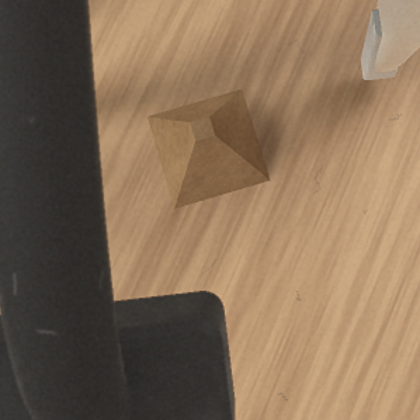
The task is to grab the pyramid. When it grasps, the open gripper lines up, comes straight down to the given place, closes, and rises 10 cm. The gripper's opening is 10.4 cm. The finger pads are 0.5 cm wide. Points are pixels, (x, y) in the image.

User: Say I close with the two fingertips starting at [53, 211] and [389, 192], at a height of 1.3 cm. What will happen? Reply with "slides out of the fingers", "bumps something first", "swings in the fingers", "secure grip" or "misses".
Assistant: misses
